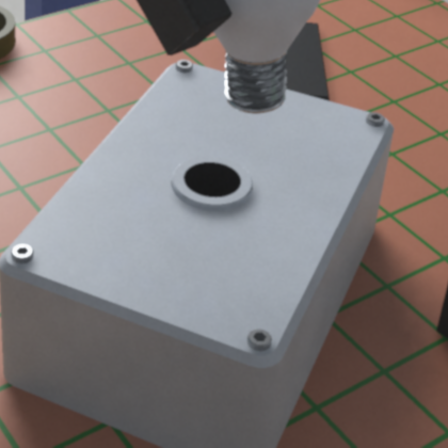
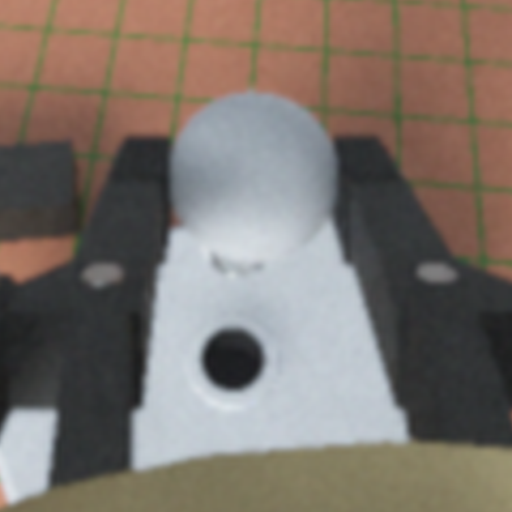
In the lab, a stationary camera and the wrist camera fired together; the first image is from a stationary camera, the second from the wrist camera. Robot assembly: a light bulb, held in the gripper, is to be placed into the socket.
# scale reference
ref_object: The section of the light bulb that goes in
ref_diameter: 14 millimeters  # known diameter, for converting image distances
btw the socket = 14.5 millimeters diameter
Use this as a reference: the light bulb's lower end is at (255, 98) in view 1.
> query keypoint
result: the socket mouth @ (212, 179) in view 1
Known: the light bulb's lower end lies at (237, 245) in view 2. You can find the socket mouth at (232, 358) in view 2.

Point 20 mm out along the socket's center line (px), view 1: (218, 113)
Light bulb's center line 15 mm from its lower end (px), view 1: (256, 41)
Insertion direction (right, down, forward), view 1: [-0.04, 0.85, 0.53]
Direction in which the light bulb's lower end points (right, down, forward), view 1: [0.04, 0.85, 0.53]
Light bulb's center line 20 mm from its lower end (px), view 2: (246, 203)
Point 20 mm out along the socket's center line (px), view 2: (234, 326)
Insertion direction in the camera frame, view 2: [0.00, 0.59, 0.81]
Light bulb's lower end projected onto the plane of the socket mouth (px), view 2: (234, 304)
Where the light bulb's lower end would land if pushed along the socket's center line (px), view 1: (243, 205)

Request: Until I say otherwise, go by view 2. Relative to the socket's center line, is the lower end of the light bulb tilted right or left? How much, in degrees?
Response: 4° left

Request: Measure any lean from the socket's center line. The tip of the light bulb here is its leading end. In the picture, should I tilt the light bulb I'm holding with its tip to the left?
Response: No

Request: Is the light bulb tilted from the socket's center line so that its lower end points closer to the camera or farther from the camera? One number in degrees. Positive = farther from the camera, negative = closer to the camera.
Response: 3

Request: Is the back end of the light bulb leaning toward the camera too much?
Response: Yes

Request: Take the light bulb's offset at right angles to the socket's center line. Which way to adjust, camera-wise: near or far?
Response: Near.
